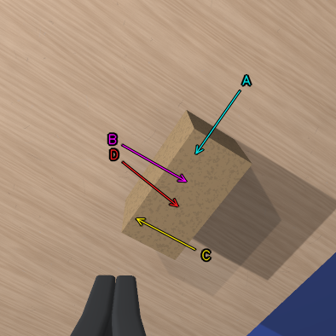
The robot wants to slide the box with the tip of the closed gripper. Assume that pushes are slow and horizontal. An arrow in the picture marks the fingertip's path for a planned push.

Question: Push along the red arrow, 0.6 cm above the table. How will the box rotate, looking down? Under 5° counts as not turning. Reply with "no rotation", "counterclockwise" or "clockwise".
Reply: counterclockwise
